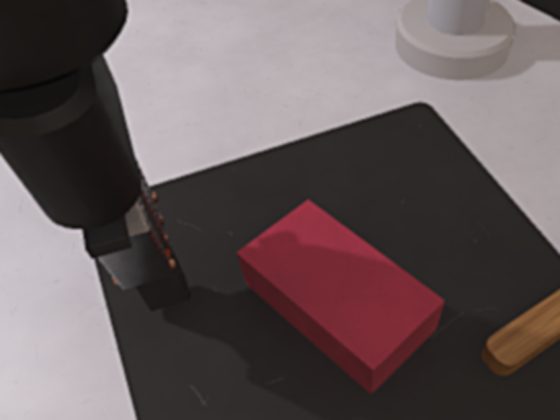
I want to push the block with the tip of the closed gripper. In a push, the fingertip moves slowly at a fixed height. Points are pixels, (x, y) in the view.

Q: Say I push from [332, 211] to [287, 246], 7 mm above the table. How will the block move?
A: It slides, and turns counterclockwise by about 25° (seen from above).

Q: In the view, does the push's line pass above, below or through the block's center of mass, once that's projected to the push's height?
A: Above it

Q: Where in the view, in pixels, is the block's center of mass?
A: [338, 291]

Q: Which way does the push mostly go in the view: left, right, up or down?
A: left
